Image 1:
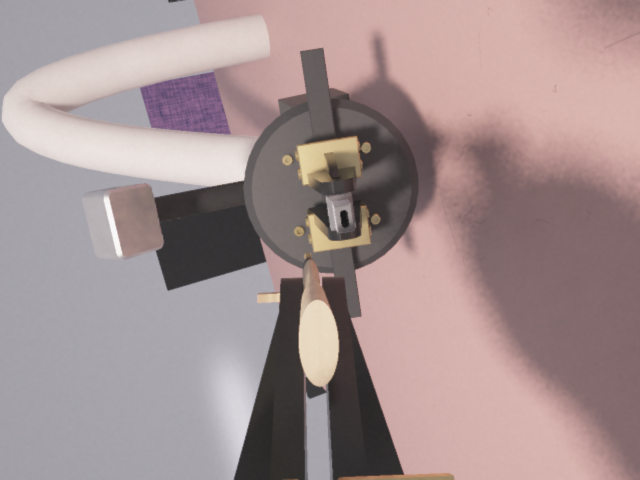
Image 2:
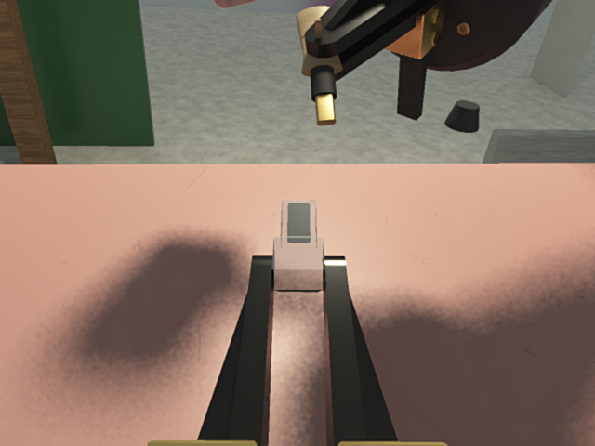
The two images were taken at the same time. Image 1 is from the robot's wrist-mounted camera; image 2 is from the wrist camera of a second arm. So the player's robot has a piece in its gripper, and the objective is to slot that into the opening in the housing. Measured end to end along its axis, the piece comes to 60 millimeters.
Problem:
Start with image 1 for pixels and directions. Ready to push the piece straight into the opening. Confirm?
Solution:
No. Turn the piece 6° counterclockwise, as seen from its back end. Shift the piece 0.0115 m right and 0.0089 m up in the image. Then slide it straight in.
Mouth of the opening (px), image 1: (344, 218)
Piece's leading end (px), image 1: (308, 261)
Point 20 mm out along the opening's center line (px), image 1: (350, 231)
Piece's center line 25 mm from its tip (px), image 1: (311, 285)
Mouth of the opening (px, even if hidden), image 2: (298, 205)
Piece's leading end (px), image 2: (326, 122)
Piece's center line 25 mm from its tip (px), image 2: (321, 70)
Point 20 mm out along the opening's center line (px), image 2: (299, 153)
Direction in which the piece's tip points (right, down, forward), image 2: [0.01, 0.76, -0.65]
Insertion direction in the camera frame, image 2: [-0.01, 0.77, -0.63]
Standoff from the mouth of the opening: 0.0178 m
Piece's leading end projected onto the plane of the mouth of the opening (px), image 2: (328, 170)
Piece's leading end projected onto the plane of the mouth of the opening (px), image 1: (307, 247)
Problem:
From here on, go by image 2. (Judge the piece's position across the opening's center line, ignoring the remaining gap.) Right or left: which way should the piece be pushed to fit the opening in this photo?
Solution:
It should be pushed to the left.
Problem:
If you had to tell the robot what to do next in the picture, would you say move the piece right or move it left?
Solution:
I'd say move it left.
